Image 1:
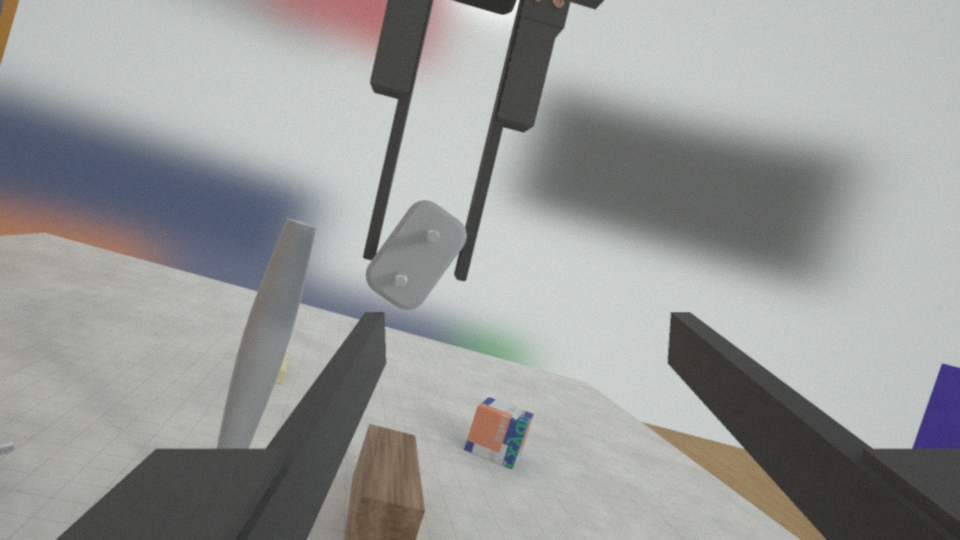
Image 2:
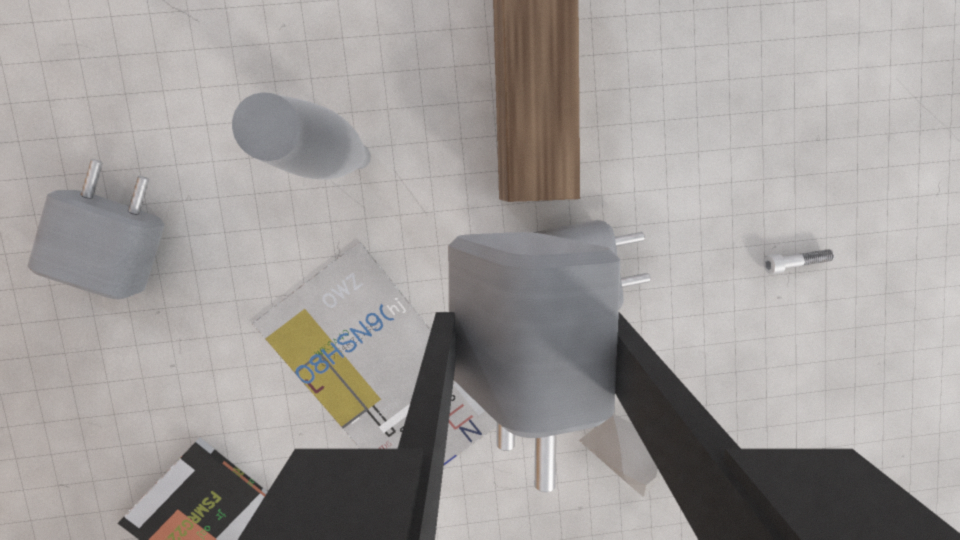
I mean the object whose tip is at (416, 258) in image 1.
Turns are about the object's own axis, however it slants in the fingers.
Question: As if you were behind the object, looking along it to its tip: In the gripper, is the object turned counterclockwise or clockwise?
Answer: counterclockwise
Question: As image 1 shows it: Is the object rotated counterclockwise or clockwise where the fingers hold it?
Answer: clockwise
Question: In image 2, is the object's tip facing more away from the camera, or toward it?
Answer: away
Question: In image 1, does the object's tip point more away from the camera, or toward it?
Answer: toward
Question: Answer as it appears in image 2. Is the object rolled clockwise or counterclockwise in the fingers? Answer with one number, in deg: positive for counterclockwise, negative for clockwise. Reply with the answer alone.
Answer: +22
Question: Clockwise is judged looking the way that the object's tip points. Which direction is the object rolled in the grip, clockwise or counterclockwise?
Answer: counterclockwise
